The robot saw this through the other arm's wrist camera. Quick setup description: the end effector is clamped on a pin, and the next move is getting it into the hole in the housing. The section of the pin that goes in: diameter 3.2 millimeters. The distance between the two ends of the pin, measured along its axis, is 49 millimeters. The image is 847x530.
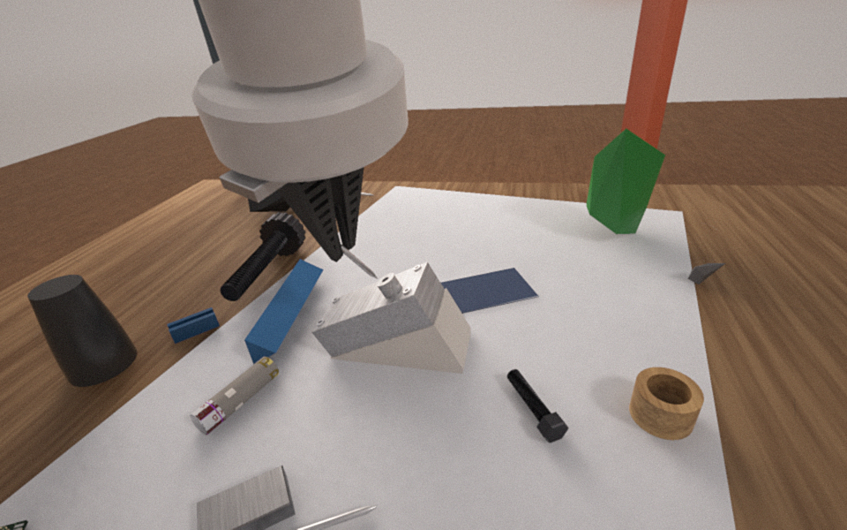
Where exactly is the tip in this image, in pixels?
x=377, y=278
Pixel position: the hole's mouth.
x=385, y=279
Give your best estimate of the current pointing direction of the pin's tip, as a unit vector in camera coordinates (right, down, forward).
[0.70, 0.63, 0.34]
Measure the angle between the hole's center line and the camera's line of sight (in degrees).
70
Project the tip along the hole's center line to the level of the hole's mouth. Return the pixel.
x=381, y=283
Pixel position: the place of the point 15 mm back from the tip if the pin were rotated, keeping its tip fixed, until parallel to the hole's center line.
x=363, y=257
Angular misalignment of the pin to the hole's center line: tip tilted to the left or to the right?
Right
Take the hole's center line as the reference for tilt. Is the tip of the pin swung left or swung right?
It's swung right.
